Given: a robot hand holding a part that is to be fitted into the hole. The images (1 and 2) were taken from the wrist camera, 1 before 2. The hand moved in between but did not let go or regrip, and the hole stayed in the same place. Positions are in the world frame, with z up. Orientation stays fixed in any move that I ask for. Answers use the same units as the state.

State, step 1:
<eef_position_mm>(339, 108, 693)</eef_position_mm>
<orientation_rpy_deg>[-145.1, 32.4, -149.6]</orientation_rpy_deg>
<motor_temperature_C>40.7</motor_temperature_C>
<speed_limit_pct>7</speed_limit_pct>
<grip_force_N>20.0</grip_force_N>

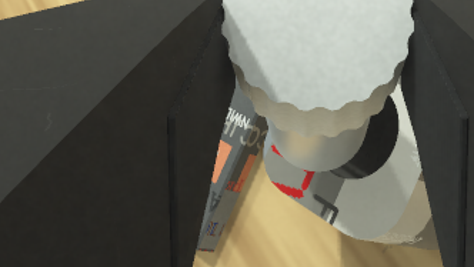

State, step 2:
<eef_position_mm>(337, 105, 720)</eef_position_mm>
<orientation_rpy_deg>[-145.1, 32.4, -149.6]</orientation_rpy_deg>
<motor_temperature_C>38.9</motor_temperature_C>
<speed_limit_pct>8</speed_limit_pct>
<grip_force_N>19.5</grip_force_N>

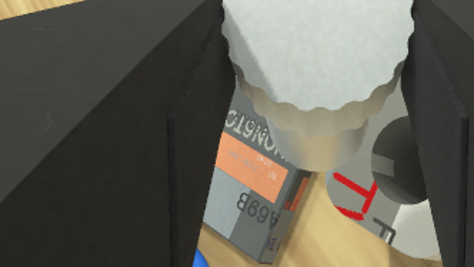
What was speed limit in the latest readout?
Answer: 8%
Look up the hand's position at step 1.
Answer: (339, 108, 693)
